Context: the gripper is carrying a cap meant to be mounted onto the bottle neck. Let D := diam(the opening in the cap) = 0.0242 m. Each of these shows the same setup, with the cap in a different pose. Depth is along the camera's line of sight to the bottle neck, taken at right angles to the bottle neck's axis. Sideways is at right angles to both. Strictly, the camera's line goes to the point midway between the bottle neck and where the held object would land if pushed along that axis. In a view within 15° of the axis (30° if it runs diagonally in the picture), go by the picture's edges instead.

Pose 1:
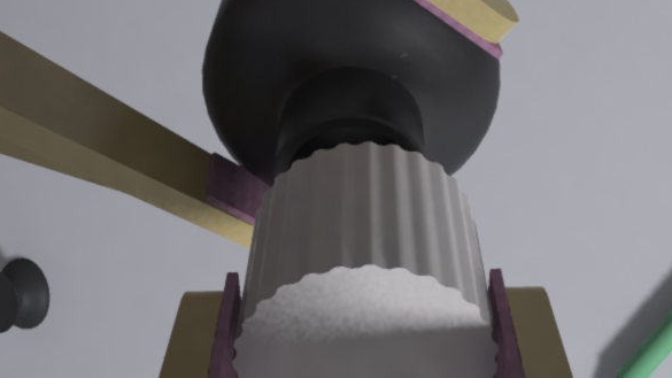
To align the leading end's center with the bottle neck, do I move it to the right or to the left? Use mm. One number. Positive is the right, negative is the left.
-1.9
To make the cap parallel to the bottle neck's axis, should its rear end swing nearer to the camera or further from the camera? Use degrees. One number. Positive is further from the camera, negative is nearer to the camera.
0.3

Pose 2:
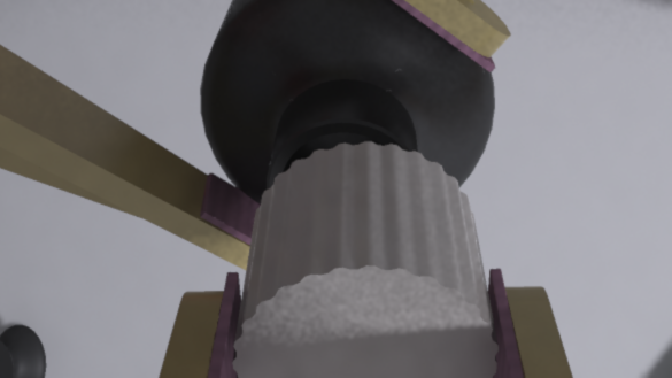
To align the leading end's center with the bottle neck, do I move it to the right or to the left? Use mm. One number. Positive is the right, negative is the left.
-3.0
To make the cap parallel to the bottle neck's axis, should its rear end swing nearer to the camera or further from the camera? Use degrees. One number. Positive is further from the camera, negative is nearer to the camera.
-5.6

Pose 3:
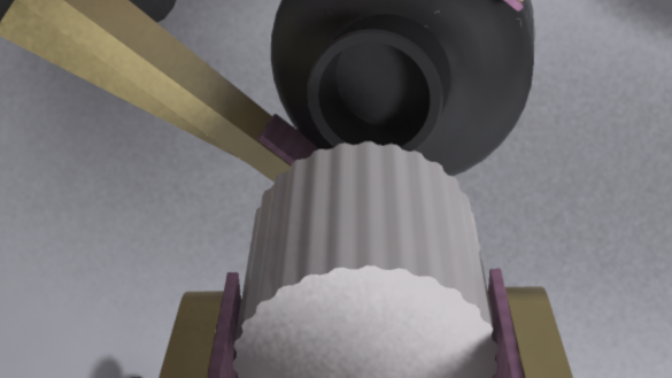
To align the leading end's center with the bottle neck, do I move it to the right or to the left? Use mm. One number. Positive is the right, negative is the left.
-8.1
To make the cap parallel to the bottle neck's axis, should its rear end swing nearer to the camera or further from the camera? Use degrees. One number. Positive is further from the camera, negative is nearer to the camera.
-8.7

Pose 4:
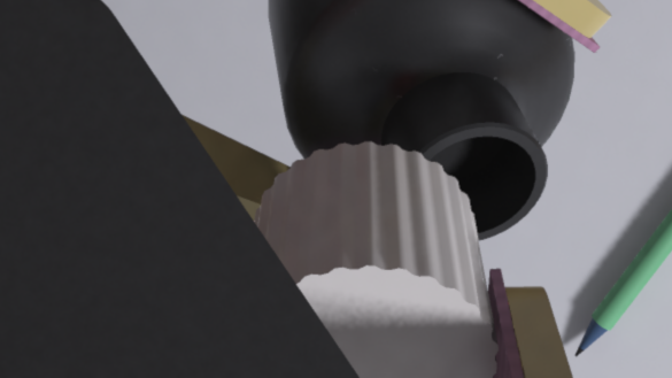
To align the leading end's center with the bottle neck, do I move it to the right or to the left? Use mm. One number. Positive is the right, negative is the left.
16.3
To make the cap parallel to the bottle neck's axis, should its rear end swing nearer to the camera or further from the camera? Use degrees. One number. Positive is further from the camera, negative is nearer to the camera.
5.5

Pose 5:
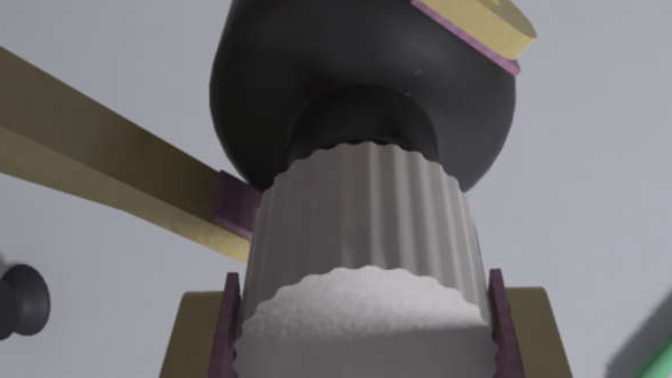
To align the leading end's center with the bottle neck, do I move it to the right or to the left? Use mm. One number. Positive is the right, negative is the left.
0.0
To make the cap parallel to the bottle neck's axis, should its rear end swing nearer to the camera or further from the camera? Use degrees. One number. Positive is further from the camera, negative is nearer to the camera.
0.0

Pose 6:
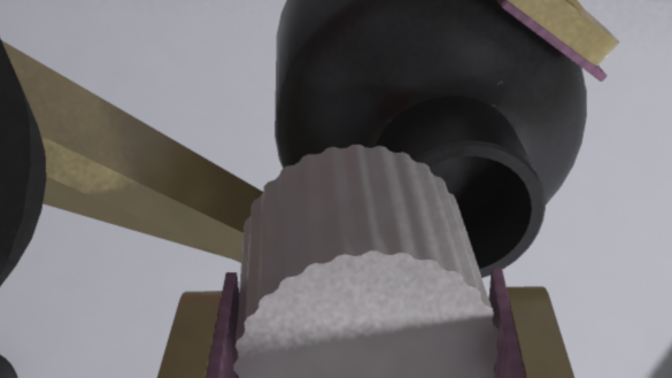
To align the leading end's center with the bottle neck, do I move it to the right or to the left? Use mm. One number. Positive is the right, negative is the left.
14.9
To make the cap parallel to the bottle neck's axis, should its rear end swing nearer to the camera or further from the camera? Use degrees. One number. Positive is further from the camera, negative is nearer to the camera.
0.0

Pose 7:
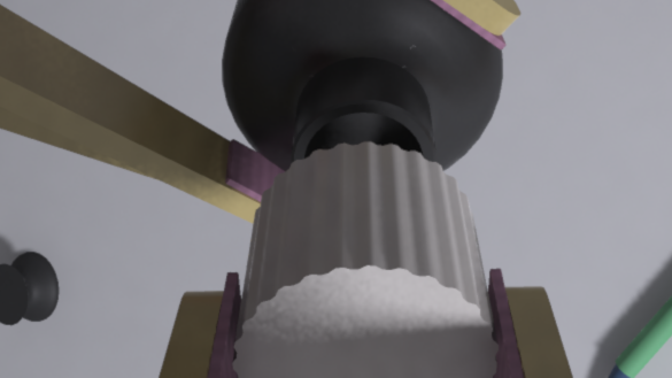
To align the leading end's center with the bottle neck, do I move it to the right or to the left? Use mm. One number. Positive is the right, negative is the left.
0.1
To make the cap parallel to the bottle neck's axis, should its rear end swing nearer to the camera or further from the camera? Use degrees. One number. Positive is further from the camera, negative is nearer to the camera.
0.0
